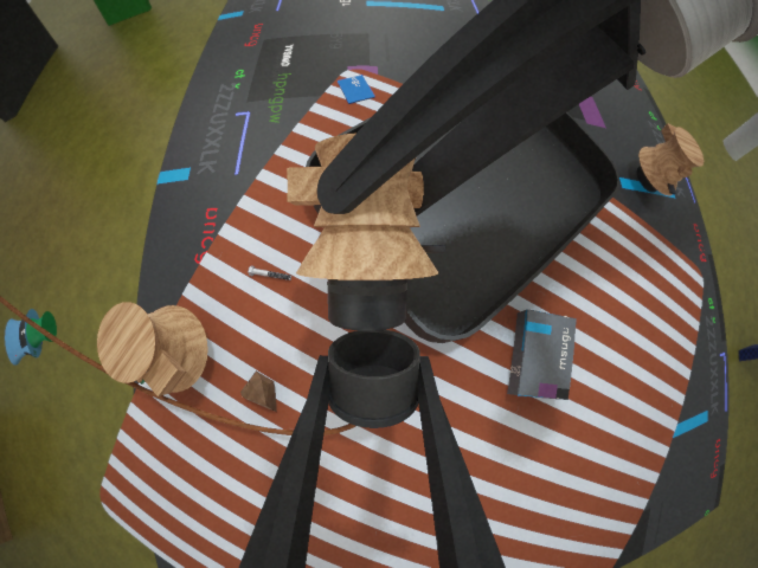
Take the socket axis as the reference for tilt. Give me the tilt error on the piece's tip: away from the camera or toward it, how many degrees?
Toward the camera, 14°
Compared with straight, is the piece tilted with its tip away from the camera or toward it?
It's tilted with its tip toward the camera.
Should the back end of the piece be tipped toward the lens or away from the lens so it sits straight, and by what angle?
Toward the lens, 14°
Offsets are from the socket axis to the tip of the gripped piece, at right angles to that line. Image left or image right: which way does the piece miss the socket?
Image left
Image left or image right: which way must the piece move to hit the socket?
Image right
